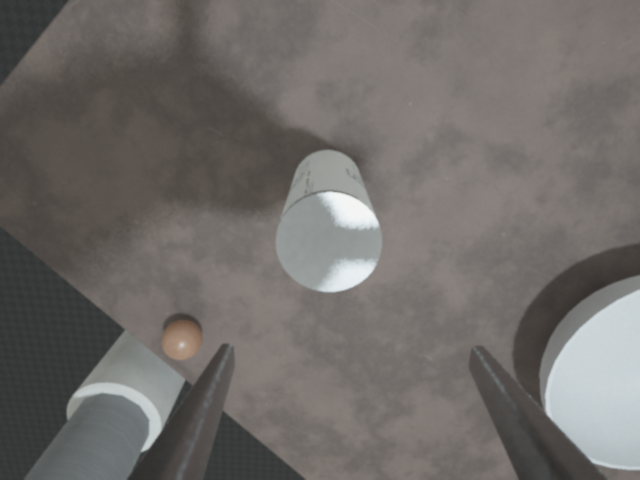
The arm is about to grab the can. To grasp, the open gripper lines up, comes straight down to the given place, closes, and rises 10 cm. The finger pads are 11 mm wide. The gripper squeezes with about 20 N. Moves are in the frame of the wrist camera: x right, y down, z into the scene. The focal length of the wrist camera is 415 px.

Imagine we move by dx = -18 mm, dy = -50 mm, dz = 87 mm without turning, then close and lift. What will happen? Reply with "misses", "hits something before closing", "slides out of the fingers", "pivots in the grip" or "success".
success

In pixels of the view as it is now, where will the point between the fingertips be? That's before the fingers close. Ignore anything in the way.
(307, 224)

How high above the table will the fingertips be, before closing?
105 mm
